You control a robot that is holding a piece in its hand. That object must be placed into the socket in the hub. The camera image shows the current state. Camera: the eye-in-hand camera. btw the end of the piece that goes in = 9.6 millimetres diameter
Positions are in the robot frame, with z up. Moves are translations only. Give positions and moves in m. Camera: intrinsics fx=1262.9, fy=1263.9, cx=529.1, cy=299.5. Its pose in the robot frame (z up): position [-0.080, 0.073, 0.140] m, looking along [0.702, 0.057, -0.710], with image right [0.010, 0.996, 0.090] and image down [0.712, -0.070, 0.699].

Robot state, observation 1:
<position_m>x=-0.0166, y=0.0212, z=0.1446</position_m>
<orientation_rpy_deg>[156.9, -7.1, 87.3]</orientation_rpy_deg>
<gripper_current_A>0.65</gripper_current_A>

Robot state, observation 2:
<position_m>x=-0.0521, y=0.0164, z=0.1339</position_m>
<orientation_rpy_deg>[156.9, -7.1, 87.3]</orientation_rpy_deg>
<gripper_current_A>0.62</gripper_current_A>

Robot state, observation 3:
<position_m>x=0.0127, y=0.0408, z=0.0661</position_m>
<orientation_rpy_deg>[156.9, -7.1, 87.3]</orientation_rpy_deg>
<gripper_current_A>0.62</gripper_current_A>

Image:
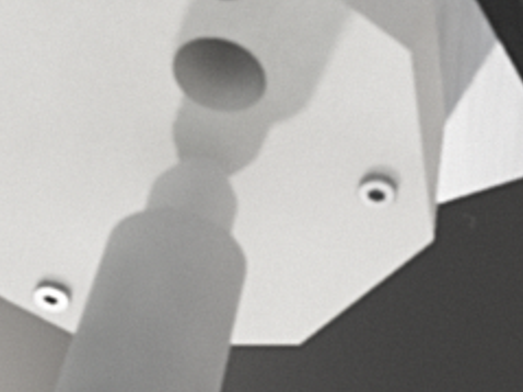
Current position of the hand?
x=0.0127, y=0.0408, z=0.0661
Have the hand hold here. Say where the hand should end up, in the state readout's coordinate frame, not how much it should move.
x=0.0127, y=0.0408, z=0.0661
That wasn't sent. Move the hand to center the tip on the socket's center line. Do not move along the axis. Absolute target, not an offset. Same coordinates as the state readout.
x=-0.0006, y=0.0451, z=0.0673
